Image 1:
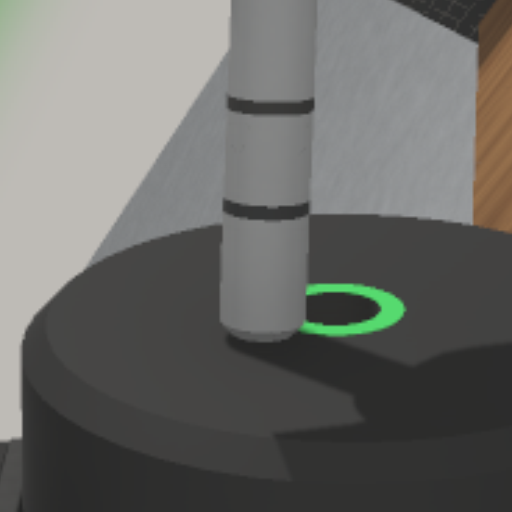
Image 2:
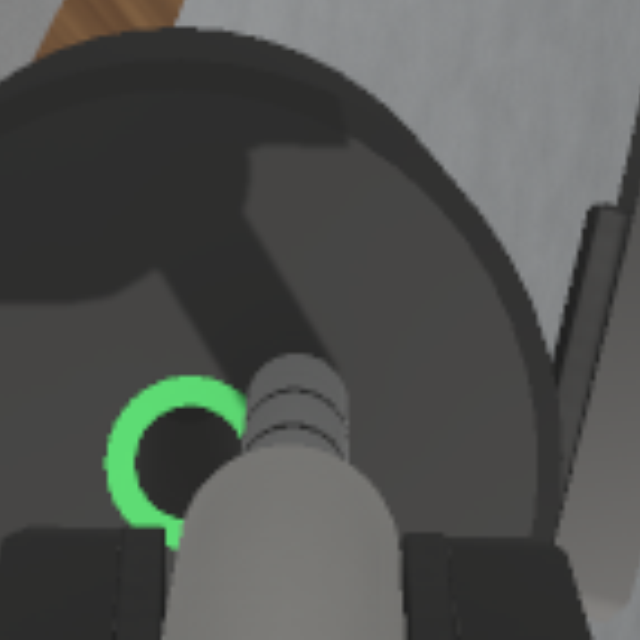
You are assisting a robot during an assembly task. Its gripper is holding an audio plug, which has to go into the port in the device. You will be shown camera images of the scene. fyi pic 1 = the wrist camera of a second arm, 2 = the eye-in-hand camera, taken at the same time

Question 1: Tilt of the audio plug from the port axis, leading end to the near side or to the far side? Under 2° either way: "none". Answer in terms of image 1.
near side
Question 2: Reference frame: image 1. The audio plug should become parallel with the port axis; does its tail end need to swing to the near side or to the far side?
near side
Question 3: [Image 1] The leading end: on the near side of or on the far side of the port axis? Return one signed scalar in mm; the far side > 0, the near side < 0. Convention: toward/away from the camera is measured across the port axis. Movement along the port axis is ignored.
-6
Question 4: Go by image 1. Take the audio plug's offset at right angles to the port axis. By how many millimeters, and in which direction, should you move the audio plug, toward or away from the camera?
6 mm away from the camera
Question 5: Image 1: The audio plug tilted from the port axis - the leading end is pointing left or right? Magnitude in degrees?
left, 2°
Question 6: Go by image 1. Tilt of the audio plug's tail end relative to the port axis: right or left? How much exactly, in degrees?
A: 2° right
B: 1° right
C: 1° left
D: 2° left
A
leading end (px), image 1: (261, 332)
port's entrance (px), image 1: (335, 308)
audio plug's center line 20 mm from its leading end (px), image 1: (271, 60)
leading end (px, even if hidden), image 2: (297, 400)
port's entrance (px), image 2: (190, 462)
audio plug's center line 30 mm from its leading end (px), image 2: (288, 556)
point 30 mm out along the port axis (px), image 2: (191, 587)
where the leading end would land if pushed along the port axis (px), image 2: (297, 399)
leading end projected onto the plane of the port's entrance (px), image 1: (261, 336)
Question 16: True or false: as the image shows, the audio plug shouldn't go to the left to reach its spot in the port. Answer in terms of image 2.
False
